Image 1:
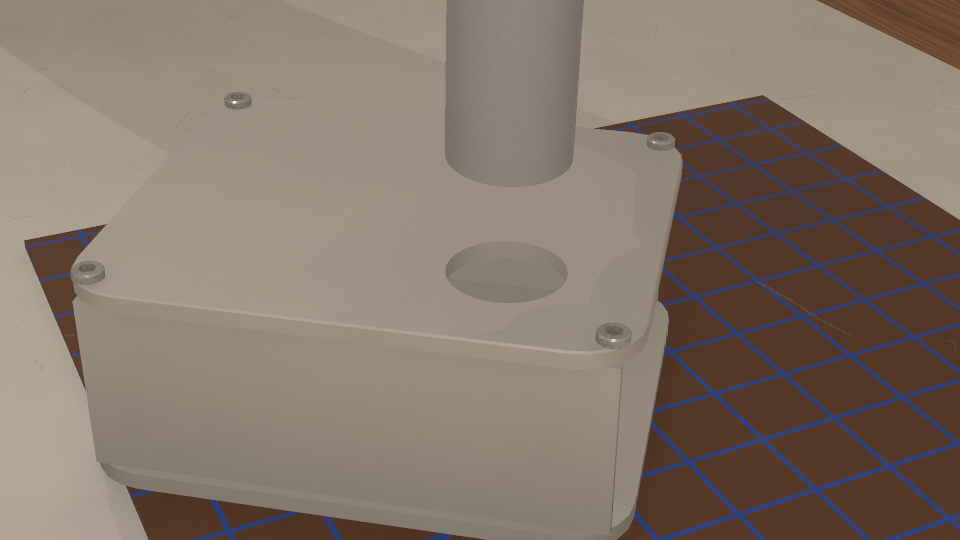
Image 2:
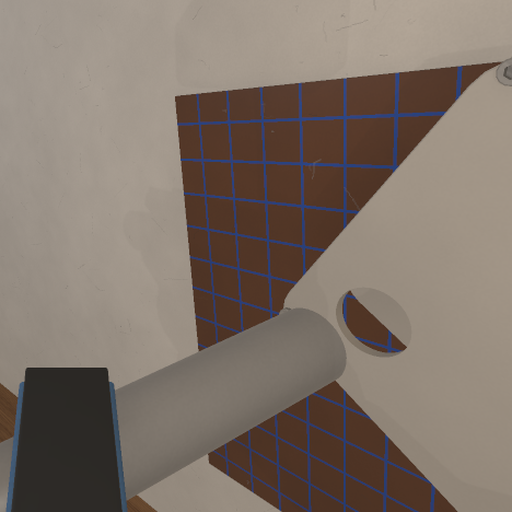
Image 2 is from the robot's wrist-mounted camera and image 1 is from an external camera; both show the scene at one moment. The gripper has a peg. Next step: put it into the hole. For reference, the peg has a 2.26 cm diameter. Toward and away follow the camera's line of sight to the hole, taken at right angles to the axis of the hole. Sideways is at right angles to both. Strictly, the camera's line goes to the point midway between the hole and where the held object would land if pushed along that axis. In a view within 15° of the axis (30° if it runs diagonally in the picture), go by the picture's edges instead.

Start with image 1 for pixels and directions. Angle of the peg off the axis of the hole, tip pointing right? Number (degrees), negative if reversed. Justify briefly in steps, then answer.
Tip at (509, 154)
20 mm back along its center line: (513, 50)
If it were straight, that would be at (511, 46)
The difference has a component of 1.8 px right
At about 5.95 px/mm, that's 1.8 / 5.95 = 0.3 mm
Its tail end leans asin(0.3 / 20) = 1° that way, so its tip points left
So: -1
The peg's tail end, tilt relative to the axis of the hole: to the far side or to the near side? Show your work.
Tip at (509, 154)
20 mm back along its center line: (513, 50)
If it were straight, that would be at (511, 46)
The difference has a component of 2.9 px to the near side
At about 2.22 px/mm, that's 2.9 / 2.22 = 1.3 mm
Its tail end leans asin(1.3 / 20) = 4° that way, so its tip points to the far side
So: Near side
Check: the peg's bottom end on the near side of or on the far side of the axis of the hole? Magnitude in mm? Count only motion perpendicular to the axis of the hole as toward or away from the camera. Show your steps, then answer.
Image 1: tip at (509, 154), hole at (506, 271)
Image 2: tip at (309, 345), hole at (371, 322)
Let g be the gap along the axis, d the offset away from image 1's camera, and s the offset to the right in image 1
s ≈ 0.0 mm
In image 1 it looks 20.5 mm out along the axis: 0.86 g + 0.5 d = 20.5
In image 2 it looks -3.9 mm across the axis (down is positive): 0.96 d + 0.28 s = -3.9
Solving: g = 26.2 mm, d = -4.1 mm
So: 4.1 mm to the near side
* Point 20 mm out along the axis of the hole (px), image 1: (508, 174)
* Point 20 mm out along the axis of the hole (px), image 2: (333, 346)
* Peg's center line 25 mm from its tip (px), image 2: (248, 376)
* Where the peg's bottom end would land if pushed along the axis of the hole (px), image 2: (360, 313)
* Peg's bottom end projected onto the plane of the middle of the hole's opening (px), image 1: (506, 282)
